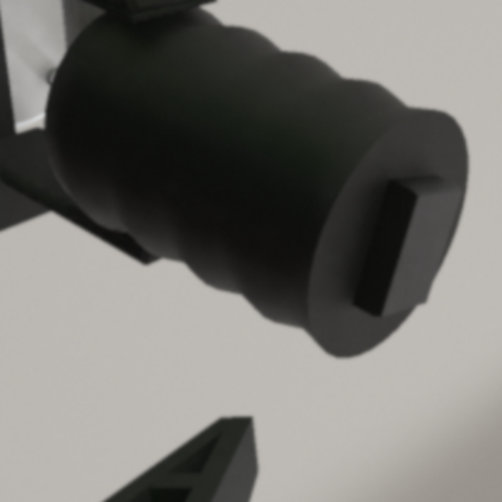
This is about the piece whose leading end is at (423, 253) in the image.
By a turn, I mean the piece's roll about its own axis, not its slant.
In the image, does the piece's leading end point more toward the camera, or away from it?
Toward
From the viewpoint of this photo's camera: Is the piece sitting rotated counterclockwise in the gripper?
No
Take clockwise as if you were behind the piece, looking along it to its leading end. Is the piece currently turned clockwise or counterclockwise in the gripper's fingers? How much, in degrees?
17° counterclockwise
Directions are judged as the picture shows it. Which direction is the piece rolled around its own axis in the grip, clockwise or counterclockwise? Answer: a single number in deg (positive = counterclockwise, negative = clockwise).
-17
